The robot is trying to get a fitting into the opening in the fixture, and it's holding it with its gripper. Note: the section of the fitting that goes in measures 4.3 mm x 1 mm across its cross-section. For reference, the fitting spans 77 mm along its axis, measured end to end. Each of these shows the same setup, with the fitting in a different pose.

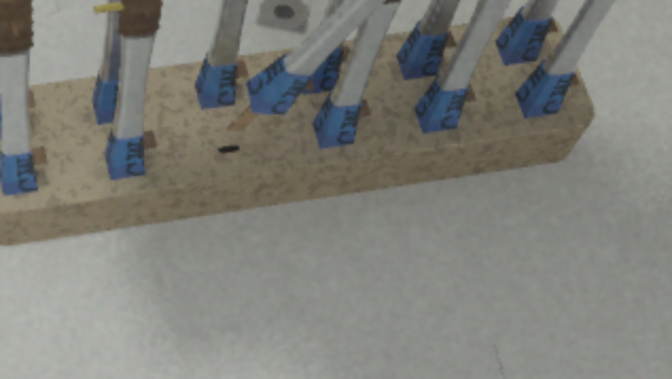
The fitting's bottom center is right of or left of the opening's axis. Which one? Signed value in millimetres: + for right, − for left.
0.0
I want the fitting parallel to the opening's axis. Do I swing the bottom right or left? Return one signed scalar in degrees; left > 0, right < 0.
-21
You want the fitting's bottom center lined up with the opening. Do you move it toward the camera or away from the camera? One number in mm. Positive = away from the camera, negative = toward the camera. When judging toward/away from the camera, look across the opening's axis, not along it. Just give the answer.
+0.1
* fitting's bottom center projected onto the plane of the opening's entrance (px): (229, 149)

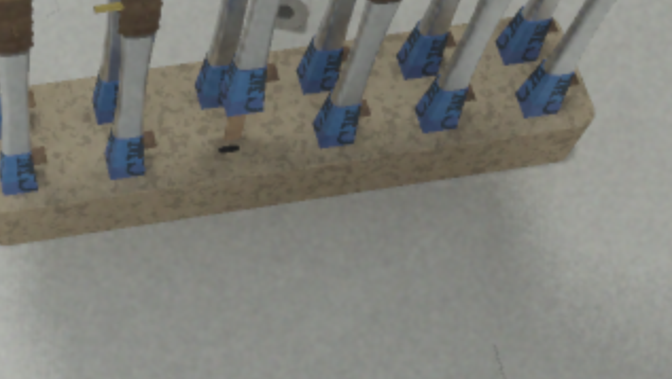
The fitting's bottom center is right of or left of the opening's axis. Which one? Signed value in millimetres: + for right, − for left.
0.0
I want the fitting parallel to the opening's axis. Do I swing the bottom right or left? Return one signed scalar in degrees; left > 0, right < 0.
0
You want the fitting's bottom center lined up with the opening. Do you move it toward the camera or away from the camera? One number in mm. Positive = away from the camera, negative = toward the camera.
0.0
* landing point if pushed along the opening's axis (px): (229, 149)

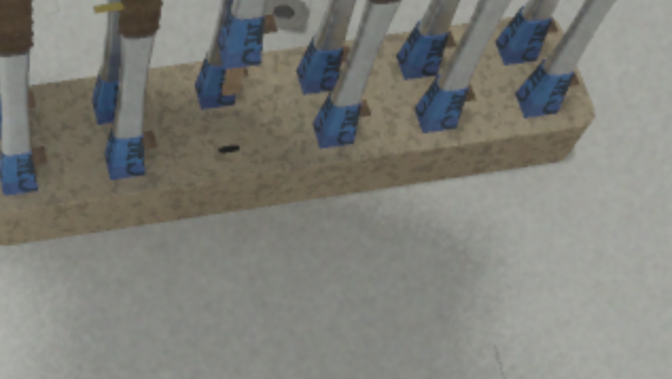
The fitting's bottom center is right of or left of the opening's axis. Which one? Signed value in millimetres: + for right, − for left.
-2.8
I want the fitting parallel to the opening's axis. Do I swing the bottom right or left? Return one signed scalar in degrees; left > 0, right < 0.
0
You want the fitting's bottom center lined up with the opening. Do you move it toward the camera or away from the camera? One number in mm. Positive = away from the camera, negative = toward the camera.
-7.6
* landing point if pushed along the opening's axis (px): (223, 121)

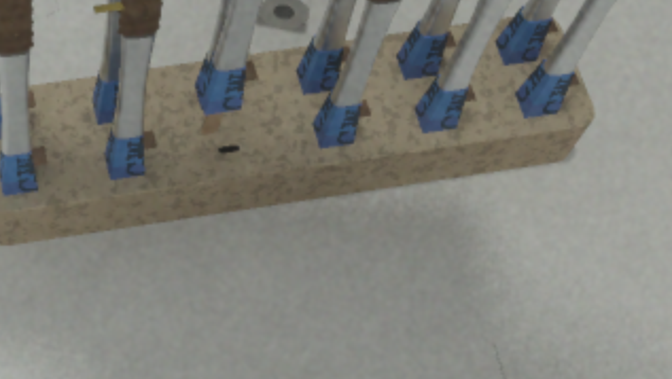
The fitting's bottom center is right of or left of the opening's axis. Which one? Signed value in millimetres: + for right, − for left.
-5.6
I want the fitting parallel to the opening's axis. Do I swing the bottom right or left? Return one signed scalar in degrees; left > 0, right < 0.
-2
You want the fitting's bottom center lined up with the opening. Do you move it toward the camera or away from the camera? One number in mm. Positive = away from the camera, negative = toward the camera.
+2.7
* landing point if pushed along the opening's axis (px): (204, 153)

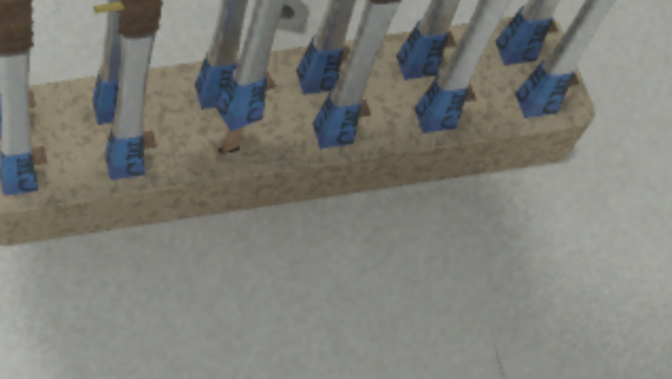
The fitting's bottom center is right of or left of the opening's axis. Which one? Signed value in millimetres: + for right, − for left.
0.0
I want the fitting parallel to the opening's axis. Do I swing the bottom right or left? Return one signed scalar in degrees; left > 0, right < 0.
-1
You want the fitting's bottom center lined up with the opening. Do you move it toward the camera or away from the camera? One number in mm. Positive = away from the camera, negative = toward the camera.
0.0
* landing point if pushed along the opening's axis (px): (229, 149)

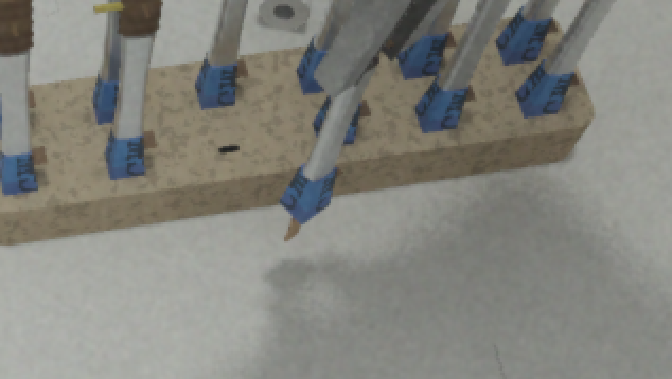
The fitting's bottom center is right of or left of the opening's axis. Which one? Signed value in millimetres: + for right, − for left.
+20.2
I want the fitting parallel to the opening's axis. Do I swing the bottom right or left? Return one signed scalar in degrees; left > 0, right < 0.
-1
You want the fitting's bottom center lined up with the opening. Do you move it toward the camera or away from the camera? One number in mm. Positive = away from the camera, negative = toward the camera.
+20.7
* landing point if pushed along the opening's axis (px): (289, 241)

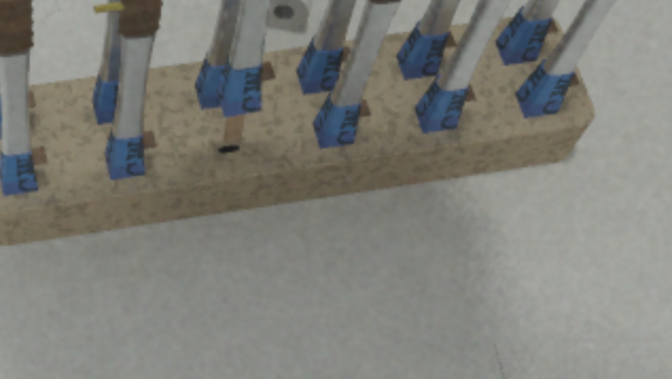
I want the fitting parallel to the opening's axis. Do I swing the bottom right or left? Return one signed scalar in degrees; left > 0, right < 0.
+3
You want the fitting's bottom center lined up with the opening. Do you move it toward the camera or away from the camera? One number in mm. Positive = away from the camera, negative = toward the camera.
+1.4
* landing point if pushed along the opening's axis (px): (228, 153)
